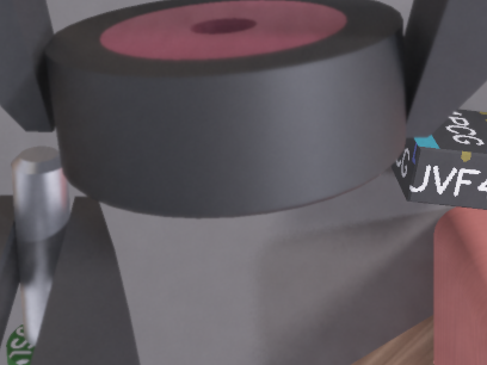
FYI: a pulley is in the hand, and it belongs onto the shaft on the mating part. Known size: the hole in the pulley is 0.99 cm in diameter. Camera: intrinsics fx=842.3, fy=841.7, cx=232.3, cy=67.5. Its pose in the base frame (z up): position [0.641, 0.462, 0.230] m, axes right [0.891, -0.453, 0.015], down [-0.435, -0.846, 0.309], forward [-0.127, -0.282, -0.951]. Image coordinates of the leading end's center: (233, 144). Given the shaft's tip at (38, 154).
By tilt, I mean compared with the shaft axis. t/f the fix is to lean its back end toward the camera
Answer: true

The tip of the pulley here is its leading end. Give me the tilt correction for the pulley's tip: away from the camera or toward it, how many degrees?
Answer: Away from the camera, 3.9°

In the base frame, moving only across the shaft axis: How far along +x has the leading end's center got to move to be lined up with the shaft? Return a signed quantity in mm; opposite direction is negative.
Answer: -27

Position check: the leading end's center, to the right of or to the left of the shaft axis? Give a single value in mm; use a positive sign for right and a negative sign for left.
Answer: +30

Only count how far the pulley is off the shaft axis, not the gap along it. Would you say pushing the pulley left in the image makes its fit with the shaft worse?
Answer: No

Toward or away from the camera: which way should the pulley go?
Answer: Away from the camera

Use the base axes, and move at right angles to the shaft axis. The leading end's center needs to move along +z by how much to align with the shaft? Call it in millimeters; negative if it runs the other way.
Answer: -7

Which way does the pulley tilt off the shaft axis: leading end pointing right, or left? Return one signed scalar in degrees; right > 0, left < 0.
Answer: +5.0

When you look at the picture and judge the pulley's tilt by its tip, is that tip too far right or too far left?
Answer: The tip is too far right.

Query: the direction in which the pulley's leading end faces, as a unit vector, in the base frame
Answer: [-0.38, -0.92, 0.04]

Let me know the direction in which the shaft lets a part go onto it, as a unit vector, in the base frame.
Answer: [-0.47, -0.88, -0.02]

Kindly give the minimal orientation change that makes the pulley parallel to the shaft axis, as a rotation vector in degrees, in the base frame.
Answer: [3, -1, -5]

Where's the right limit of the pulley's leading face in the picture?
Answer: (397, 125)

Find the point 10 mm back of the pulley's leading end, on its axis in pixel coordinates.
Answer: (227, 81)

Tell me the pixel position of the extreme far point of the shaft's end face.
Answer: (40, 146)

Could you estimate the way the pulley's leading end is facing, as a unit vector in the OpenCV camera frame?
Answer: [0.08, 0.96, 0.27]

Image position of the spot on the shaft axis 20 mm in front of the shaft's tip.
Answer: (31, 35)

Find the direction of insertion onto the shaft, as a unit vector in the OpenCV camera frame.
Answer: [-0.02, 0.94, 0.33]

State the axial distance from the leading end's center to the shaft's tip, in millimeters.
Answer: 5

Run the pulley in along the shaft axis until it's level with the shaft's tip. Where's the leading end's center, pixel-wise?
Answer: (232, 176)

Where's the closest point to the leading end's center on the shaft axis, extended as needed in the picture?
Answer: (36, 123)
